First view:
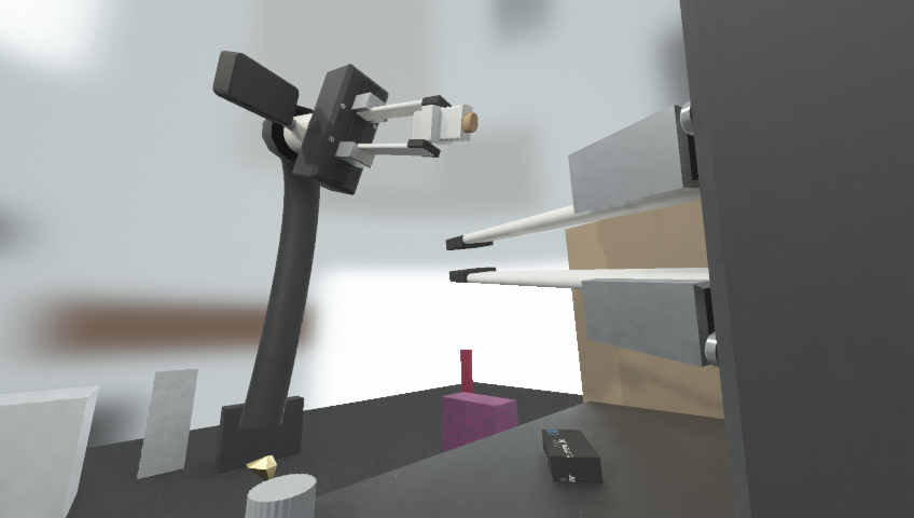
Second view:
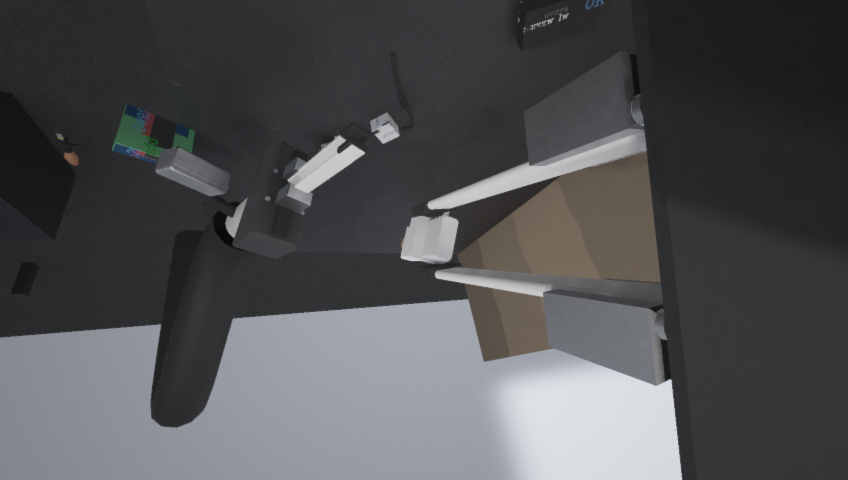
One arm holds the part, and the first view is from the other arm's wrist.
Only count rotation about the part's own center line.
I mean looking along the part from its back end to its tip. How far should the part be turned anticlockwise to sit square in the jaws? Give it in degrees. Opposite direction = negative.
+20
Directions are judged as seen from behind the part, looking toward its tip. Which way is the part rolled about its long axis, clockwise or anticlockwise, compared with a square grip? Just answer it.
clockwise
